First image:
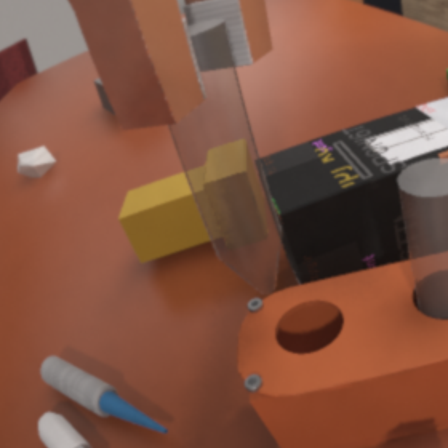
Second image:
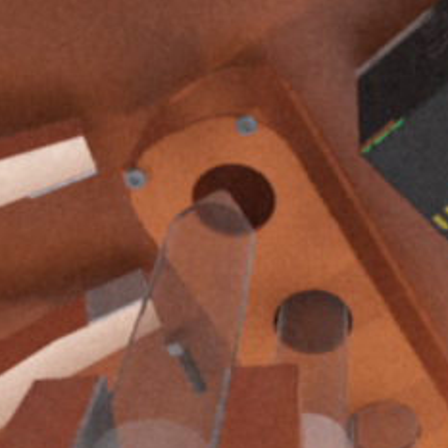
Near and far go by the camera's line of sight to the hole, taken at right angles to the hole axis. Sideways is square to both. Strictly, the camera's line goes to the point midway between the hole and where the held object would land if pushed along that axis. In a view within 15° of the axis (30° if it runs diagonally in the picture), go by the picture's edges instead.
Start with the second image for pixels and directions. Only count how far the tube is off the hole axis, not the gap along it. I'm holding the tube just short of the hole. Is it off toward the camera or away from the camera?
It's off toward the camera.

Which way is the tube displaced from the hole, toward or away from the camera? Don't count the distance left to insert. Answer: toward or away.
toward

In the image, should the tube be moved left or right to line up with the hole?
Right

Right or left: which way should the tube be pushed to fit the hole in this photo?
It should be pushed to the right.
